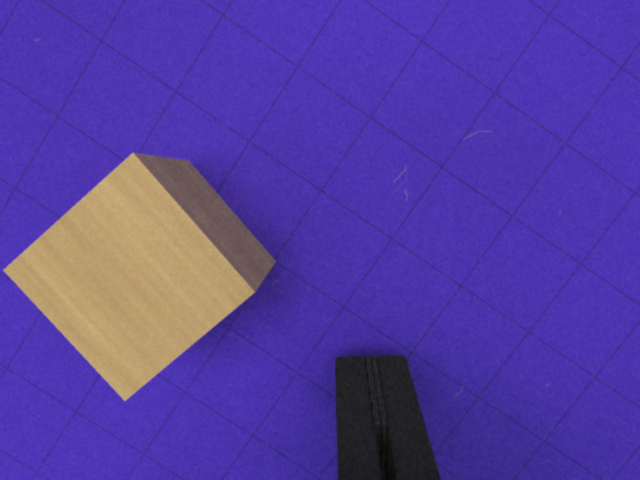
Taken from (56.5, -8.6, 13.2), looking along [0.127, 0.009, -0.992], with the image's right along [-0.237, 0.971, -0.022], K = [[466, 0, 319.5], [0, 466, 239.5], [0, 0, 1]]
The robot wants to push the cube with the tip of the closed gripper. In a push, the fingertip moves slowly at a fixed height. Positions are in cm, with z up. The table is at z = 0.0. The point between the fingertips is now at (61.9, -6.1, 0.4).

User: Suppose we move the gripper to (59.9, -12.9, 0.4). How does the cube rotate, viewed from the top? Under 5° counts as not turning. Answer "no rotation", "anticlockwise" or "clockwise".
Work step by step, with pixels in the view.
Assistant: The push goes from (370, 386) to (152, 263).
In the view, it goes mostly left.
The center of mass is at (161, 265). Projected to the push's height, it's at (179, 255).
The push's line passes below the center of mass.
Pushing left, below the center of mass, turns it clockwise.
Answer: clockwise
